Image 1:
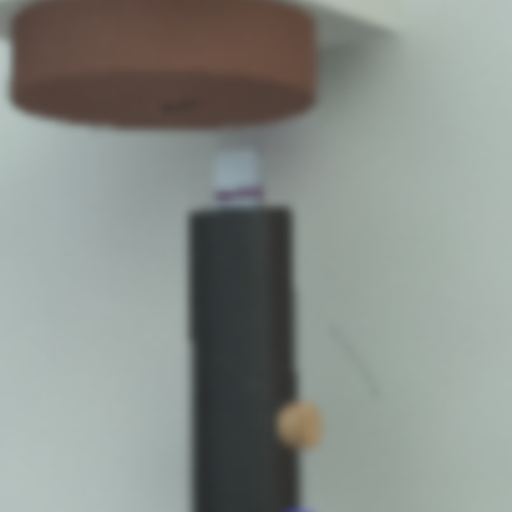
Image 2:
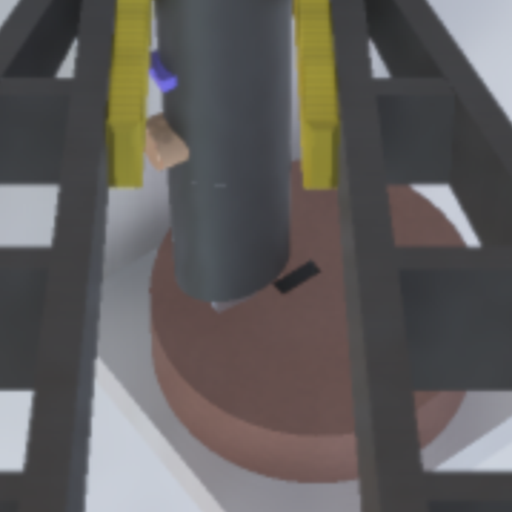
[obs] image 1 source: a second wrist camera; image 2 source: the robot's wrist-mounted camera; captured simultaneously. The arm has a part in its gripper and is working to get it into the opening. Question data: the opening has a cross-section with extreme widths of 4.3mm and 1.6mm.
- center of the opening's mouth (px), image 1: (179, 106)
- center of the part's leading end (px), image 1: (238, 151)
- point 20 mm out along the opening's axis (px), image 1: (178, 316)
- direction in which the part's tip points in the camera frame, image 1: [-0.02, -0.99, 0.15]
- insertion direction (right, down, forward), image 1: [0.00, -0.99, 0.13]
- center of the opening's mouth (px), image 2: (297, 277)
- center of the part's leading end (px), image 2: (233, 299)
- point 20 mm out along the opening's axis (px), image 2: (302, 132)
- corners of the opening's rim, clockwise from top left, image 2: (271, 283), (311, 259), (322, 271), (282, 295)
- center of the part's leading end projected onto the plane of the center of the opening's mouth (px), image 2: (233, 336)
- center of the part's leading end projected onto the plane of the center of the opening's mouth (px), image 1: (238, 92)
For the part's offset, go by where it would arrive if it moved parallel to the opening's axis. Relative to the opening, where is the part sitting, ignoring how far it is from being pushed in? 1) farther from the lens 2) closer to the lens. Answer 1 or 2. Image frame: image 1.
2
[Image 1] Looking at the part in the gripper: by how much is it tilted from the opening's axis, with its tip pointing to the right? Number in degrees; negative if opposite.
-1.3
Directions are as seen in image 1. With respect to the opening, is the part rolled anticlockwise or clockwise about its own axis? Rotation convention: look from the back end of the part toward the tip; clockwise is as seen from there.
clockwise
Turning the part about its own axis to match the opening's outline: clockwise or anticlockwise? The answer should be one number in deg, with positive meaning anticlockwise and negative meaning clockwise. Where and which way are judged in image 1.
8.9
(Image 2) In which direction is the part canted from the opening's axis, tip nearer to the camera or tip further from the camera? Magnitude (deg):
further, 0.9°
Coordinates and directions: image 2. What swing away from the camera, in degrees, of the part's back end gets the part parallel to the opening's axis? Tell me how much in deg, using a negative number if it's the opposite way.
0.9
